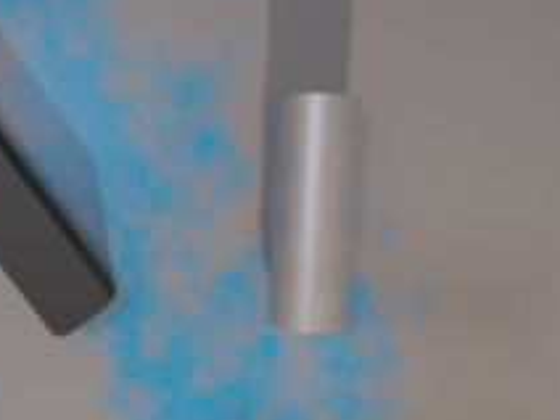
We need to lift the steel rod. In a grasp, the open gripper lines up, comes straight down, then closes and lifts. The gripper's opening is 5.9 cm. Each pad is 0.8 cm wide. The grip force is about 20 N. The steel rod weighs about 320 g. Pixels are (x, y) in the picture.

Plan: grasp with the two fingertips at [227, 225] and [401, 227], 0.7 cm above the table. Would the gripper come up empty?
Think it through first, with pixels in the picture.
Way in: clear.
The fingers overlap it by 2.0 cm from their tips.
Width at the pads: 2.6 cm
Once gripped, the pads press on it head-on.
Weight: about 320 g
Center of mass: [313, 214], 0.4 cm horizontally from the middle of where it's gripped
The pads can hold that.
Answer: No
